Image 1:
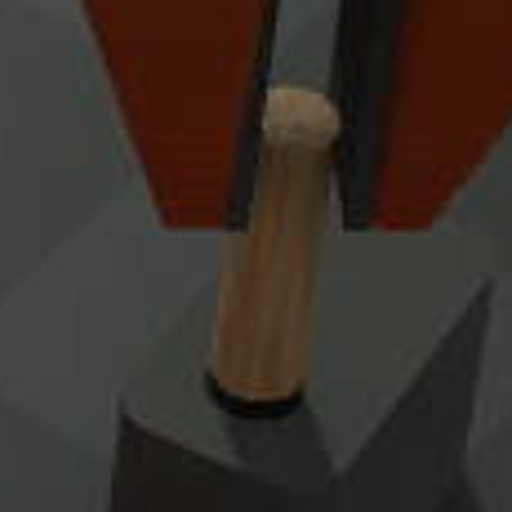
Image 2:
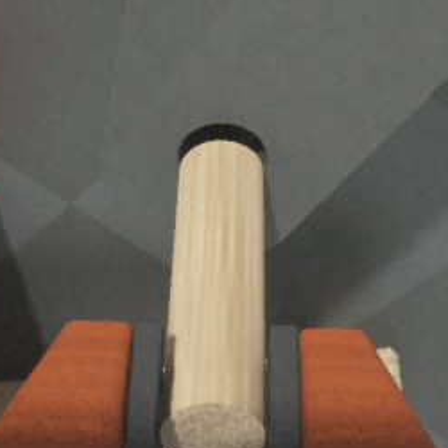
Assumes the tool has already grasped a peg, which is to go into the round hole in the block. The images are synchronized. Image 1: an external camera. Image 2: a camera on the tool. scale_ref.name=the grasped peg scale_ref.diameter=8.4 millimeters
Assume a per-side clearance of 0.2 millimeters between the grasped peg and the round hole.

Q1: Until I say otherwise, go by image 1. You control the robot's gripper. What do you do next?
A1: It's lined up and straight, so guide it straight in.
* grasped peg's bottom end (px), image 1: (257, 368)
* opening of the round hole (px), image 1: (255, 384)
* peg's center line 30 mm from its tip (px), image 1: (291, 128)
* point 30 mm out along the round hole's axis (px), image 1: (289, 146)
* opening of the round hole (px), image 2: (222, 158)
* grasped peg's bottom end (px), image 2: (221, 172)
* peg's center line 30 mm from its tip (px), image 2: (213, 425)
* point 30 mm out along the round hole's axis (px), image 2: (214, 405)
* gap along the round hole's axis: 2.1 mm
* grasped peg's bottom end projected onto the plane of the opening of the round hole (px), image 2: (222, 158)
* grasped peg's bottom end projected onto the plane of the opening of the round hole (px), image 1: (255, 384)
